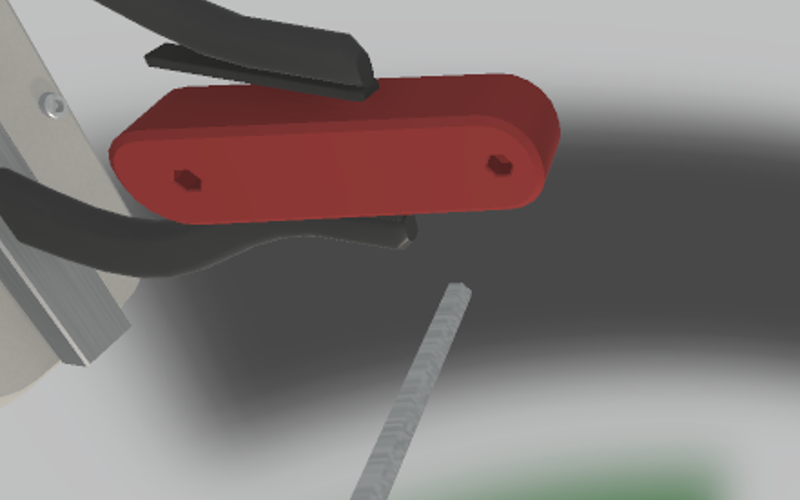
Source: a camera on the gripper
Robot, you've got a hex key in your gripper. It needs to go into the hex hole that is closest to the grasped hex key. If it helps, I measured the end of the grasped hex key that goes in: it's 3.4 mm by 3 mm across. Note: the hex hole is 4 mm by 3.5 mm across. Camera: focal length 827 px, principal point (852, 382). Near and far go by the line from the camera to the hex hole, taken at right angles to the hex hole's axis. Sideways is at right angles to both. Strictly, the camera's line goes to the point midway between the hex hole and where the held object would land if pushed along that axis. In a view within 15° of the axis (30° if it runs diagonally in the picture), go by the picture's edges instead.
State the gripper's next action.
Tilt the hex key's tail end 5° away from the viewer, pivoting on its tip. Shift the hex key 1.8 mm to the left and 1.6 mm toward the viewer. Then slide it straight in.
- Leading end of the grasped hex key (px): (459, 291)
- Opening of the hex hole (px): (499, 165)
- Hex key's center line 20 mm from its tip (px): (418, 386)
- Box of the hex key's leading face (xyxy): [446, 282, 472, 301]
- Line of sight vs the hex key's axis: 37°
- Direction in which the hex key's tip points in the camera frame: [-0.12, -0.63, 0.76]
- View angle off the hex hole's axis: 34°
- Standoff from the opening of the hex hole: 29.3 mm
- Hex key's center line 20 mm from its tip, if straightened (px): (415, 396)
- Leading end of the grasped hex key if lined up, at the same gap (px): (448, 278)
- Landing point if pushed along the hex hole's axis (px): (507, 178)
